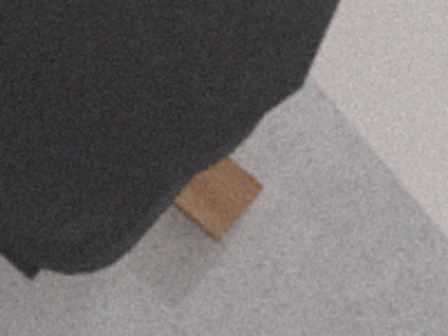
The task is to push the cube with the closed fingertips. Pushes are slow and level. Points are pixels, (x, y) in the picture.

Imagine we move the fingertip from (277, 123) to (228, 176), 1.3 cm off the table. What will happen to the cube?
It slides along with almost no turn.
